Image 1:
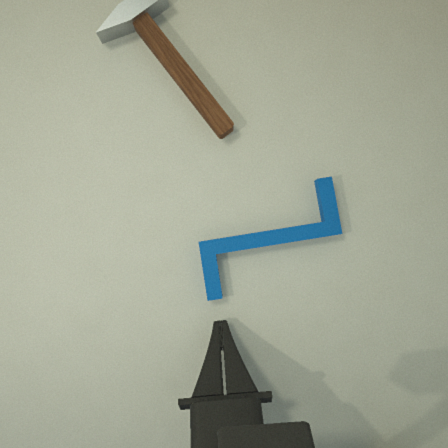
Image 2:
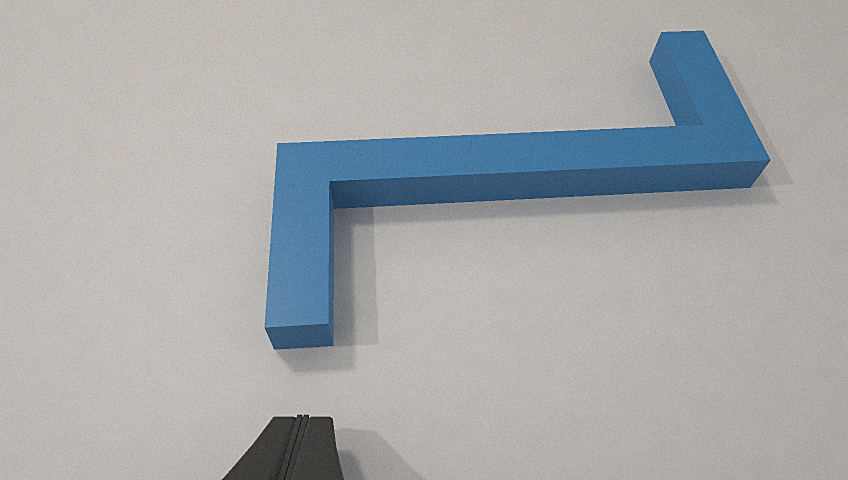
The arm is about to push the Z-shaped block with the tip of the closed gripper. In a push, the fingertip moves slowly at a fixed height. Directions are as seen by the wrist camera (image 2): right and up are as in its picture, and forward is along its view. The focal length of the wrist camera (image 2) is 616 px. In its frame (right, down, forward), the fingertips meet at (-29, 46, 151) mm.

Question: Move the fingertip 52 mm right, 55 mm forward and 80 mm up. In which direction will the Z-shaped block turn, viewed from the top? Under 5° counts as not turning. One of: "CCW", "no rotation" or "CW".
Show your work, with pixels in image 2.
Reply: The push goes from (304, 429) to (492, 139).
In image 2, it goes mostly up.
The center of mass is at (521, 166).
The push's line passes left of the center of mass.
Pushing up, left of the center of mass, turns it clockwise.
Answer: CW
